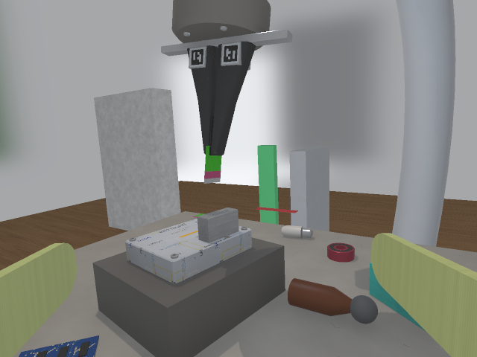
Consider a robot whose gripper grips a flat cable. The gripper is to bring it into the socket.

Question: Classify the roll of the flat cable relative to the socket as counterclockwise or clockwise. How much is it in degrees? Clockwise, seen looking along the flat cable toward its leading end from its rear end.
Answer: counterclockwise, 13.3°
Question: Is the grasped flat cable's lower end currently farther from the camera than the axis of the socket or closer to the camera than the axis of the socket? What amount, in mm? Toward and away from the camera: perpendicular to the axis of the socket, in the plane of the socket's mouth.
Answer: Hard to tell from this view: somewhere between 11.0 mm closer and 3.0 mm farther. I'd look again from closer, or from another side.
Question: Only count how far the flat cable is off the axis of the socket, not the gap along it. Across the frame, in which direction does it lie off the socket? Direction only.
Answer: left
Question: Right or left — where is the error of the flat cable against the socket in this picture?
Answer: Left
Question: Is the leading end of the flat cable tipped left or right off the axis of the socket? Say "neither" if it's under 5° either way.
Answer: left
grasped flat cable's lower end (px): [212, 182]
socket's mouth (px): [218, 212]
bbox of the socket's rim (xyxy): [206, 209, 228, 216]
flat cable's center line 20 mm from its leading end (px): [213, 159]
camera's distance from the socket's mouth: 26.9 cm
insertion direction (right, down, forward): [0.05, 0.99, 0.15]
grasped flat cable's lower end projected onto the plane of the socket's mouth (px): [214, 212]
